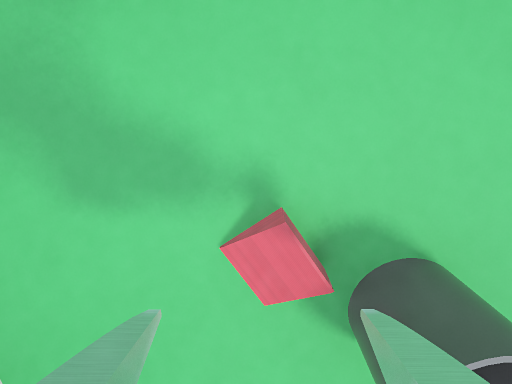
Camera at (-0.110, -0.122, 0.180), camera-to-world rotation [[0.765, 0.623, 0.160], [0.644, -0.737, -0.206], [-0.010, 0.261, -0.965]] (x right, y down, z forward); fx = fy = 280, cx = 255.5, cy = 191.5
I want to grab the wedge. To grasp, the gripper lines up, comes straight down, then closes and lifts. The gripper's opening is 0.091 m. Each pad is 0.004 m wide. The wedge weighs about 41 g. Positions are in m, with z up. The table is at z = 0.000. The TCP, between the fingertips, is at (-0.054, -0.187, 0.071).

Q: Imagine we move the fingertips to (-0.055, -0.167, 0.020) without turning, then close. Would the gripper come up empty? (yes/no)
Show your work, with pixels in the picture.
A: Open fingertips: (205, 234) and (352, 233)
Their height above the table: 0.020 m
Way in: clear.
The fingers overlap it by 0.008 m from their tips.
They meet a corner or a slope.
That's too steep for friction to hold.
Answer: yes
